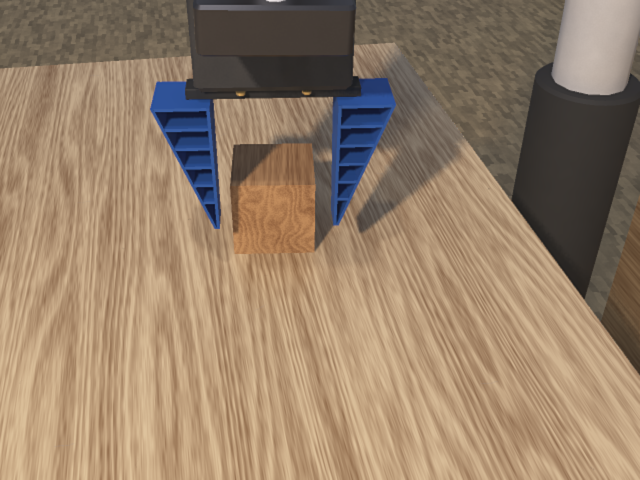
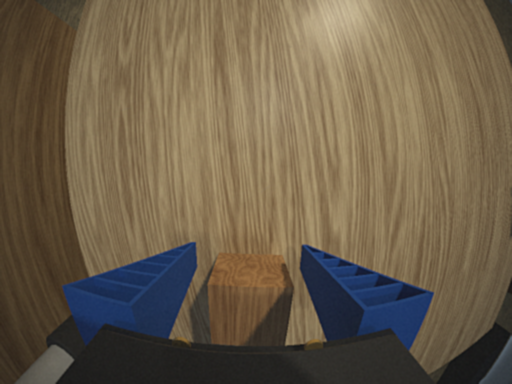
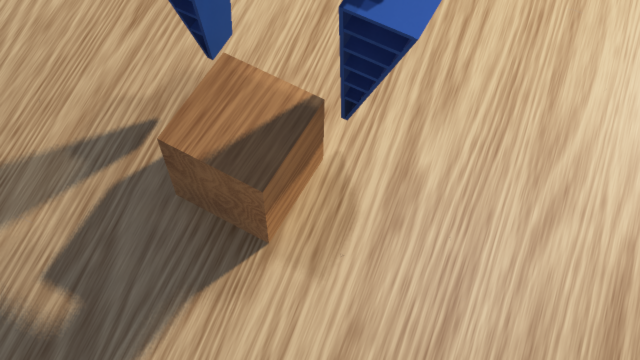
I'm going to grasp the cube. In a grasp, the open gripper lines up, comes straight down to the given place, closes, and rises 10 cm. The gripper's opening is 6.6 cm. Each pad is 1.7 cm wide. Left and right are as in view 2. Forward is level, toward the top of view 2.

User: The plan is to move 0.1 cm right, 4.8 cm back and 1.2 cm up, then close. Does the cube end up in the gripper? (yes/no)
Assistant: yes

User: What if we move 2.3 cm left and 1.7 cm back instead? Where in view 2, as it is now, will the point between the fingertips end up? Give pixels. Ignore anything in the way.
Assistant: (214, 280)

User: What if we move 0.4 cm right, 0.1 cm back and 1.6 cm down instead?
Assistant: (254, 249)

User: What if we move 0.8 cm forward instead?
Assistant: (248, 245)

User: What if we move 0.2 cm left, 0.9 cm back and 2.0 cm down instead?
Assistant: (245, 258)

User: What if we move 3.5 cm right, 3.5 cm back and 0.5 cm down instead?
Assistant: (297, 297)
